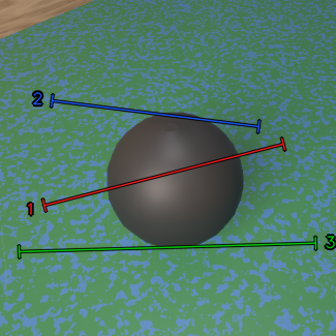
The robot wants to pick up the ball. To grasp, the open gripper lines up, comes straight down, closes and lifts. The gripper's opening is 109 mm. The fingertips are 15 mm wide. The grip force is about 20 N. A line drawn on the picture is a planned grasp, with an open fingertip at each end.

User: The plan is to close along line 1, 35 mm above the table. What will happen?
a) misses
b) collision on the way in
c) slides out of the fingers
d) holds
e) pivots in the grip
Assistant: d
